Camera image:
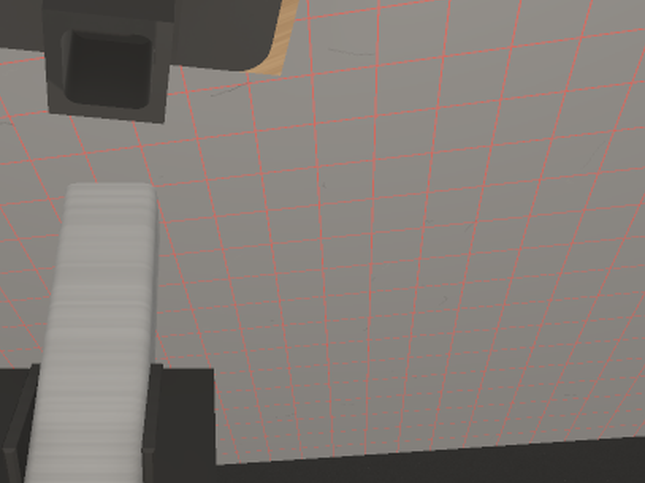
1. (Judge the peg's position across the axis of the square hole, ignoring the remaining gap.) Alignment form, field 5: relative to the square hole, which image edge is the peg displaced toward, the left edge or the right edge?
Right edge
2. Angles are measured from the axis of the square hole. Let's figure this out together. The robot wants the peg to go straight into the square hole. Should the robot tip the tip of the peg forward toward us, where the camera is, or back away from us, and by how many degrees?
Forward toward us, 3 degrees.
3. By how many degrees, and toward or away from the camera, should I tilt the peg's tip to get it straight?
3 degrees, toward the camera.
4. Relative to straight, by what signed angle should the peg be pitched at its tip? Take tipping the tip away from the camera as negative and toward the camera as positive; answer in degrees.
+3°
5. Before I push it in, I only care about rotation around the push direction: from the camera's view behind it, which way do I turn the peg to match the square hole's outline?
Clockwise
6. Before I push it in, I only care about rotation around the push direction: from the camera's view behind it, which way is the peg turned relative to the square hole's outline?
Counterclockwise
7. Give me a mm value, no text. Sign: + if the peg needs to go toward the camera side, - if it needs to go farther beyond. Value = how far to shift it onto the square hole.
1
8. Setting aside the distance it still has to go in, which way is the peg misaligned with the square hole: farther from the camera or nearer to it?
Farther
